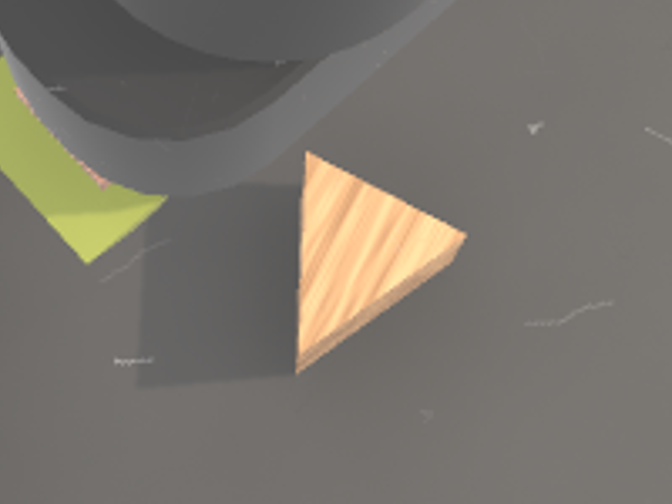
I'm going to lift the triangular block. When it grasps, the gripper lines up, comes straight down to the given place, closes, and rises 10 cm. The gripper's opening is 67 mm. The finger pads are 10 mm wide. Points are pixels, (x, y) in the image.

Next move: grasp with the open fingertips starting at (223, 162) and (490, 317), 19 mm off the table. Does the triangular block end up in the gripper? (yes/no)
yes
